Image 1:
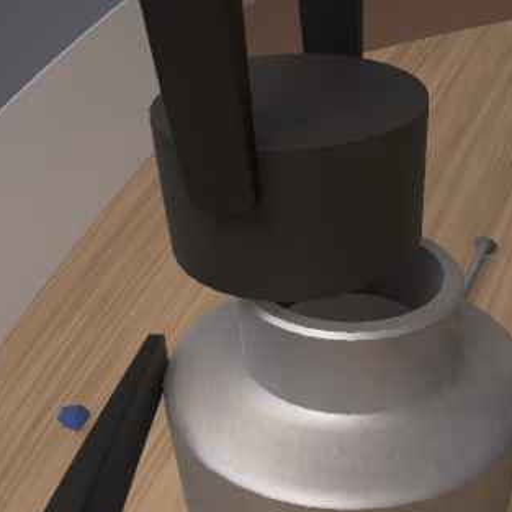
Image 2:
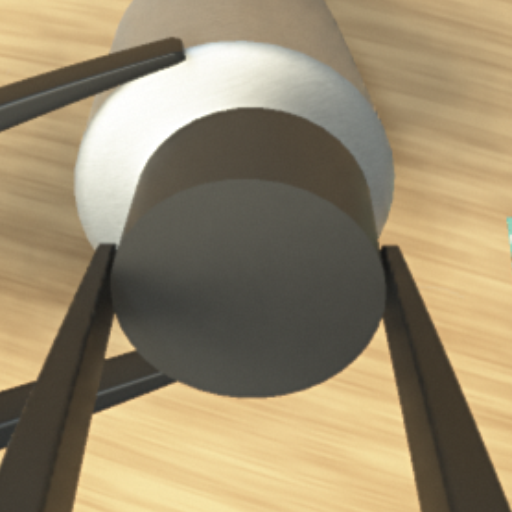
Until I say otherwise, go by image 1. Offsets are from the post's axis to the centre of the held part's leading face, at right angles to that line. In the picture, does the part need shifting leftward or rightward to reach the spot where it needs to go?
It needs shifting rightward.
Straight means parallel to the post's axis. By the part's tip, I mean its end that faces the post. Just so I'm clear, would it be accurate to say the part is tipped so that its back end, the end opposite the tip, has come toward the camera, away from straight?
Yes
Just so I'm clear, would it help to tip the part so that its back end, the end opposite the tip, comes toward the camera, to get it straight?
No
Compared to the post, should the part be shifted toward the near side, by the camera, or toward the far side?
Toward the near side, 6.5 mm.
